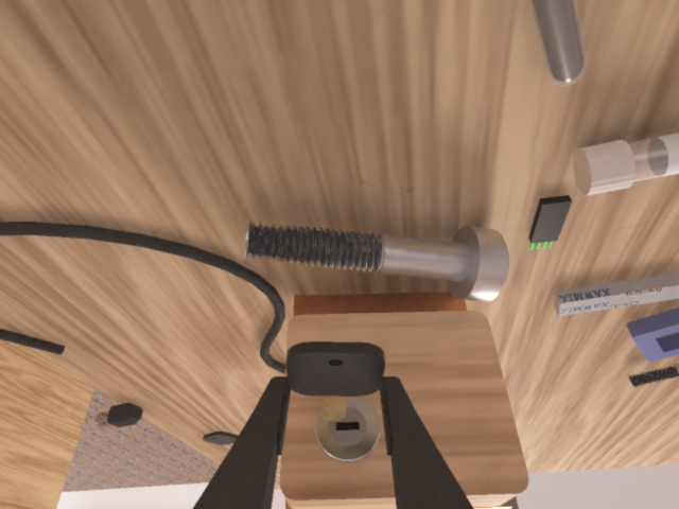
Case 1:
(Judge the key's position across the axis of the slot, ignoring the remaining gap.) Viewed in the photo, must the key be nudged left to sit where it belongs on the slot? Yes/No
No
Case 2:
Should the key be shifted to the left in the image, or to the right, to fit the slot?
It should be shifted to the right.
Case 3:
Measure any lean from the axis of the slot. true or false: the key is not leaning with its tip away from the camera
true
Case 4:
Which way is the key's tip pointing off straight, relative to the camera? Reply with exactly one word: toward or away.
toward
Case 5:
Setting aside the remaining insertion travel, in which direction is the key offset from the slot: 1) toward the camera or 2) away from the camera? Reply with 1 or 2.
2
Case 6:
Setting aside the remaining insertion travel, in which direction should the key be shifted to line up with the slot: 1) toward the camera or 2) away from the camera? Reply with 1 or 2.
1
